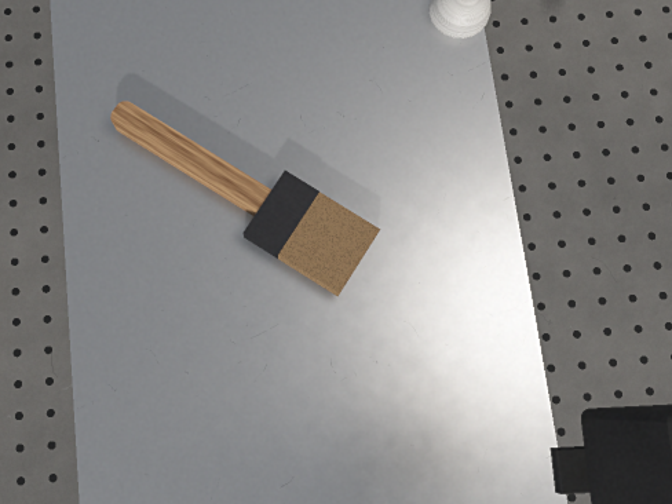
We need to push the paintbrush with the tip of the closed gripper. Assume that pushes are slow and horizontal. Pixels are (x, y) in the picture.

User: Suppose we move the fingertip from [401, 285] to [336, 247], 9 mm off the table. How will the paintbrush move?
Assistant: It slides along with almost no turn.
